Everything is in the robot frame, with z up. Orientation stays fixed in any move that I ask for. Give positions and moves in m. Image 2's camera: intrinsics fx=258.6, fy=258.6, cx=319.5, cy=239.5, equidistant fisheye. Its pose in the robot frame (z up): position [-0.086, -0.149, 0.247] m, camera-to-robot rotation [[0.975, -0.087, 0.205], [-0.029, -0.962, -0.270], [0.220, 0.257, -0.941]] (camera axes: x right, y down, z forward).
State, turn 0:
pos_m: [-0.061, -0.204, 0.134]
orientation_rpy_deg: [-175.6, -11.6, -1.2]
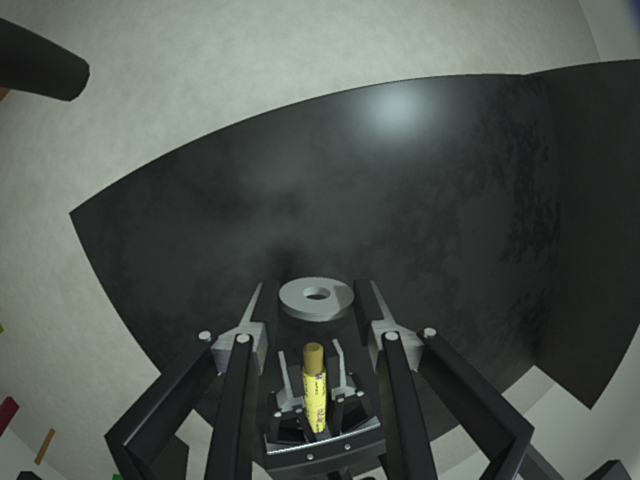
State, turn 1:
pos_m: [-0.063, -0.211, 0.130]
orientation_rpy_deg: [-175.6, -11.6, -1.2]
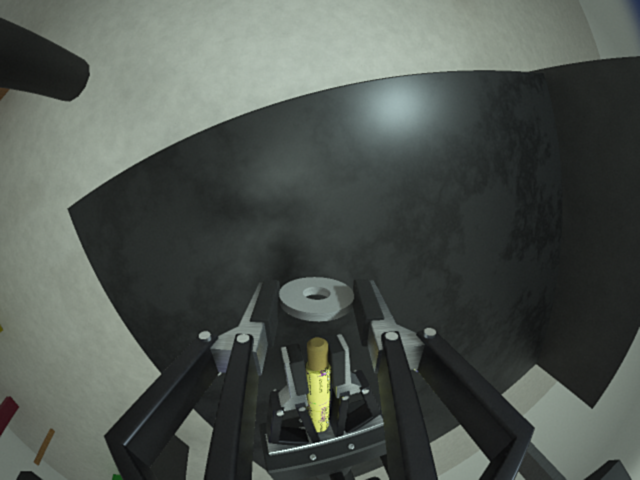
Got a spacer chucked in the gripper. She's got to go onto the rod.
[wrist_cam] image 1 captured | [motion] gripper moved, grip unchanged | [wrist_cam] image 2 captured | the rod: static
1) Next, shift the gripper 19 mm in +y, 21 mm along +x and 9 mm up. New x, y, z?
[-0.042, -0.192, 0.139]
